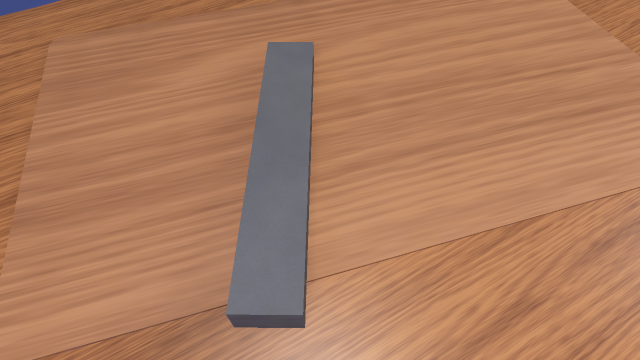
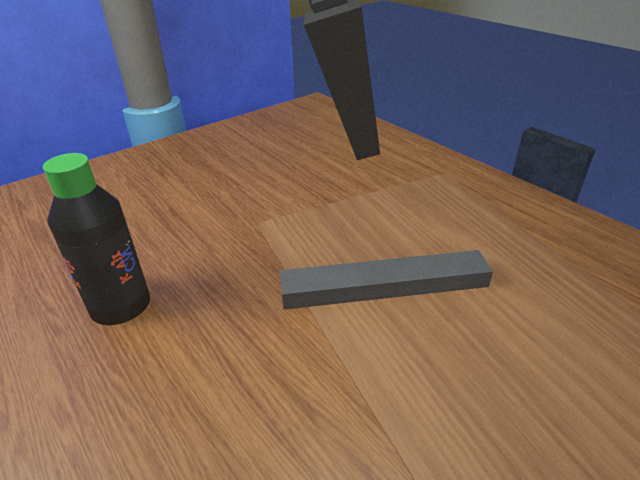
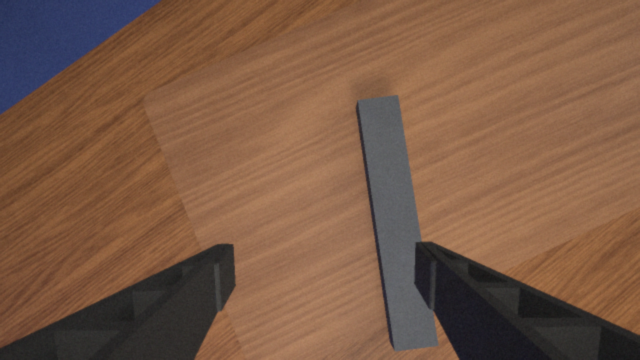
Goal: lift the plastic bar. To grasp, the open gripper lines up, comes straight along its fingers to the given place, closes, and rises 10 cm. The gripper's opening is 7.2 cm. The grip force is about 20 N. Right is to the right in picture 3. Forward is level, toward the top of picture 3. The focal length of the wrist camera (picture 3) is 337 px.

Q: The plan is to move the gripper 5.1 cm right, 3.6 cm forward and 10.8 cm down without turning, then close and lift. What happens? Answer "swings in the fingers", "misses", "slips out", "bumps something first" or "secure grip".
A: secure grip
